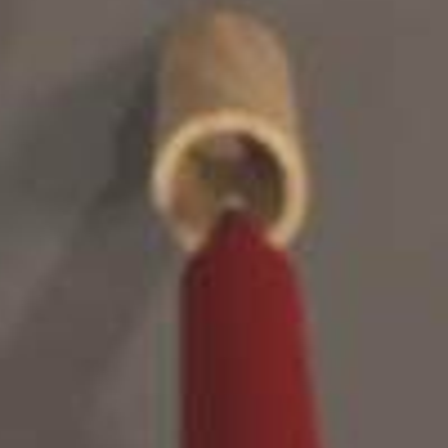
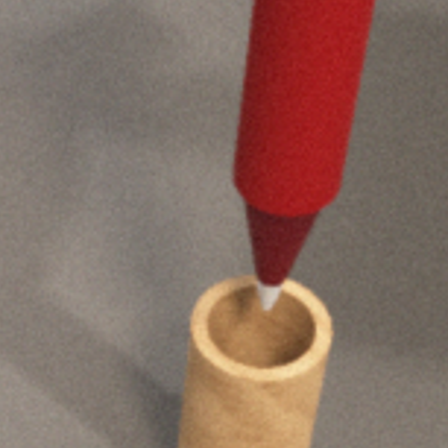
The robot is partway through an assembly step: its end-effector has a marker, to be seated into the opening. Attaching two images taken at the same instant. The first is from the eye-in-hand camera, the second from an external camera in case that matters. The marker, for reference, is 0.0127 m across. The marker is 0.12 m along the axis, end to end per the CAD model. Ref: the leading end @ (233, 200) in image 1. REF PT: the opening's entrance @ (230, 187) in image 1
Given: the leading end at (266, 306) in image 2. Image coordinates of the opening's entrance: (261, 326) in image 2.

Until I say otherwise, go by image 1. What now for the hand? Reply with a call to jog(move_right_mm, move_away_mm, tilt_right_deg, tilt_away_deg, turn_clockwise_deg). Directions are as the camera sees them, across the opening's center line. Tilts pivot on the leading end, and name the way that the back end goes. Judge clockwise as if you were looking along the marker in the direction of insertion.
jog(-0.3, 0.3, 0, 0, 0)
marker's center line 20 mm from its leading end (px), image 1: (238, 278)
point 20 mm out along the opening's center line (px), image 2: (277, 218)
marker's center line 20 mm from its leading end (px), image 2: (283, 195)
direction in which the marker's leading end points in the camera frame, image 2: [0.03, 0.60, 0.80]
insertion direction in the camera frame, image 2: [0.03, 0.60, 0.80]
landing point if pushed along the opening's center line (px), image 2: (263, 328)
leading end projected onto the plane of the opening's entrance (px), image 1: (232, 185)
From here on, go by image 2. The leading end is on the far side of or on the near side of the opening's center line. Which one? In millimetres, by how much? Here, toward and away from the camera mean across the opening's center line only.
0 mm
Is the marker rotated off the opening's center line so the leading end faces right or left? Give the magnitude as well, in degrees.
0°
